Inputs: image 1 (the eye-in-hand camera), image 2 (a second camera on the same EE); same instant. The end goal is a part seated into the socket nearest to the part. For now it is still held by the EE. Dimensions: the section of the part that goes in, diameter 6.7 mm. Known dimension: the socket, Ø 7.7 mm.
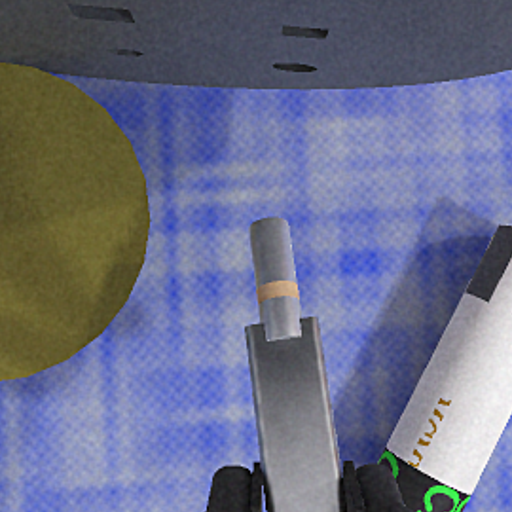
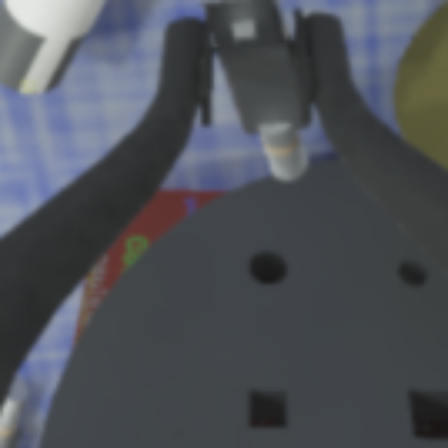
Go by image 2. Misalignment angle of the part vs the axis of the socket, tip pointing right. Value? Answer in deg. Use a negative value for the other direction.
9.0

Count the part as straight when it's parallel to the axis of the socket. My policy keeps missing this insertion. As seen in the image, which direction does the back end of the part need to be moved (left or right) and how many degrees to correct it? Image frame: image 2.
Right, 9.0 degrees

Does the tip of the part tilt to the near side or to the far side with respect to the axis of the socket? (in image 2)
Far side
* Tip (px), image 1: (268, 225)
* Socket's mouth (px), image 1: (294, 67)
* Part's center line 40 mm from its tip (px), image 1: (301, 469)
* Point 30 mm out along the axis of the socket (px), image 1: (280, 245)
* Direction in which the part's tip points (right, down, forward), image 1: [-0.15, -0.88, 0.44]
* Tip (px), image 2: (288, 162)
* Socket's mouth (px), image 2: (268, 267)
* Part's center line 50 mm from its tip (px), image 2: (247, 24)
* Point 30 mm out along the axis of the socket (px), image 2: (277, 150)
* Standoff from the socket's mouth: 27 mm
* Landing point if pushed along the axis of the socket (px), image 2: (279, 267)
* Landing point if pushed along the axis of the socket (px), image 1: (281, 66)
